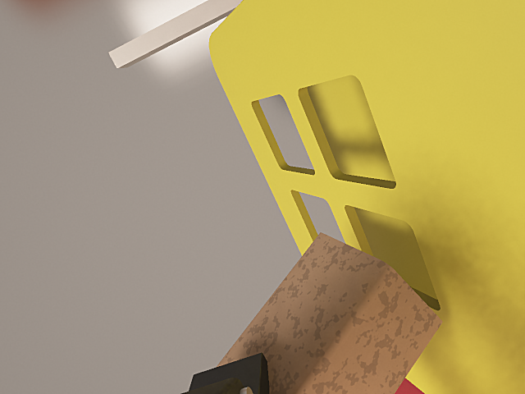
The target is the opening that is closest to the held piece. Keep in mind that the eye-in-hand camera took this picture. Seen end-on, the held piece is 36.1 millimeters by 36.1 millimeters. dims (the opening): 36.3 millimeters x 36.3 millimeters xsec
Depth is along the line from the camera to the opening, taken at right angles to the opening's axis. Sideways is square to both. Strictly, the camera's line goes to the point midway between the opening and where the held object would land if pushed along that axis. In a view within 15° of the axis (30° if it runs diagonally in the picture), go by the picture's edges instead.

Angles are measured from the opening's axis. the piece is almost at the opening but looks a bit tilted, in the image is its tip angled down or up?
its tip is angled up.
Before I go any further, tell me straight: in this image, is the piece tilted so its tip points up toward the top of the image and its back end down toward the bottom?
Yes
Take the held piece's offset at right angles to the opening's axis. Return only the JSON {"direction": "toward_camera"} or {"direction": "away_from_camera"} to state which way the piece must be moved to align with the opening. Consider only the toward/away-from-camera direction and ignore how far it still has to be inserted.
{"direction": "away_from_camera"}
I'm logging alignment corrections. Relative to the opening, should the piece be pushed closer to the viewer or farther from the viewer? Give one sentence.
It should be pushed farther from the viewer.
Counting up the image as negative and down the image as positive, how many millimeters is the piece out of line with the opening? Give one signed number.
+3.4 mm
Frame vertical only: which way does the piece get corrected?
Toward the top
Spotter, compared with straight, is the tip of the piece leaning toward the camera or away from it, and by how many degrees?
Toward the camera, 13°
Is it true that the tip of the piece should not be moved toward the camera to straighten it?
Yes
